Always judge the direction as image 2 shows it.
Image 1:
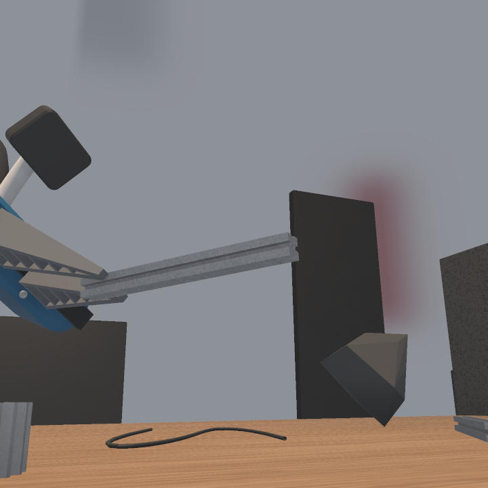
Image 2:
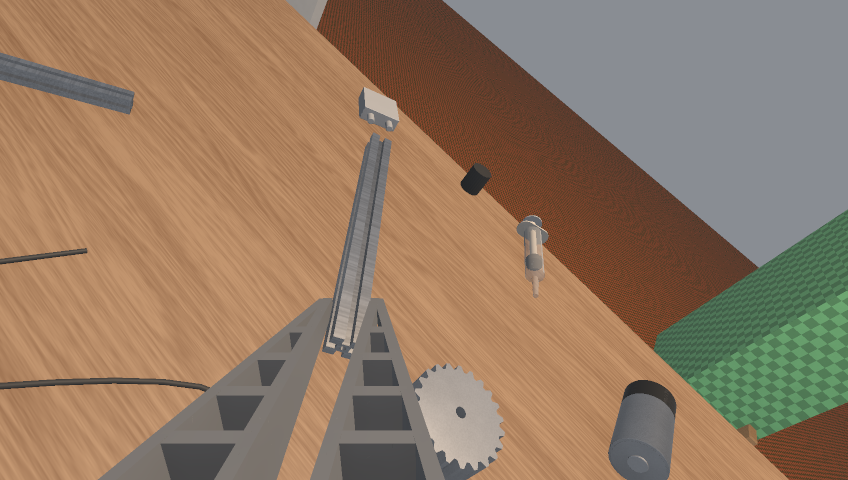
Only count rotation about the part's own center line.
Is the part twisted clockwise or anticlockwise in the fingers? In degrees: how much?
Clockwise, 30 degrees
